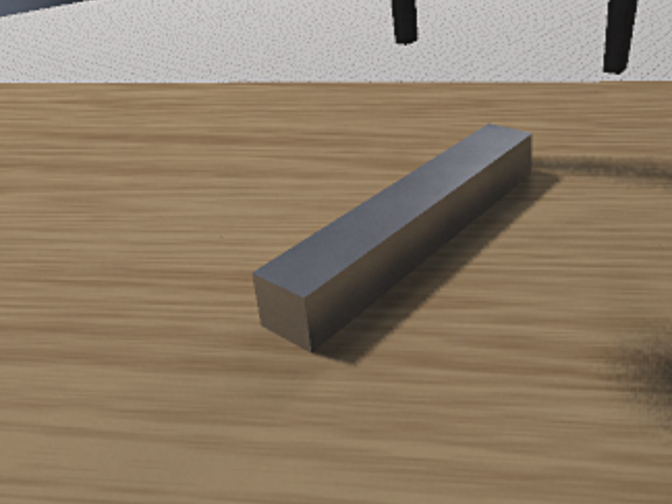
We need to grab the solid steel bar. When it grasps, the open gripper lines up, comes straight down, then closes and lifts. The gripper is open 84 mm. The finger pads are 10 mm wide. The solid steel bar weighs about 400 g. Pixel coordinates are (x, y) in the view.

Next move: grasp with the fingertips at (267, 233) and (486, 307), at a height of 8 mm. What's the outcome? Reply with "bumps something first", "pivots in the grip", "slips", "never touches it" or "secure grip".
secure grip
